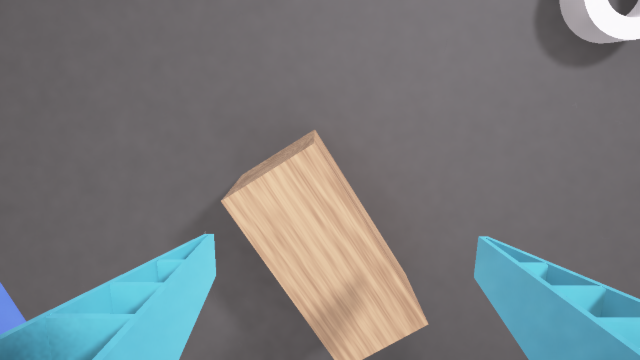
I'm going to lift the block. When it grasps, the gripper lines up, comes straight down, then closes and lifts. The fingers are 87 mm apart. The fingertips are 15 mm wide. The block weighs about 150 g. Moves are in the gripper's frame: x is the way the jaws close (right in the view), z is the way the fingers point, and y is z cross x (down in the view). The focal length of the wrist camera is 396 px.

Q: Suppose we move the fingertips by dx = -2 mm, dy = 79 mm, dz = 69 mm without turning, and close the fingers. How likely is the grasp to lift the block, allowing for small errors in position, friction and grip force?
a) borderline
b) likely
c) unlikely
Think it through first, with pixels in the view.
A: Open fingertips: (250, 335) and (408, 336)
Their height above the table: 28 mm
Way in: clear.
The fingers overlap it by 23 mm from their tips.
They meet a corner or a slope.
That's too steep for friction to hold.
Answer: c

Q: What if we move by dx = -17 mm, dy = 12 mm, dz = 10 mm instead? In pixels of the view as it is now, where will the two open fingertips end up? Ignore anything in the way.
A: (177, 272) and (416, 274)

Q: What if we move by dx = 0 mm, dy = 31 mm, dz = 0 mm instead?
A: (219, 337) and (466, 339)
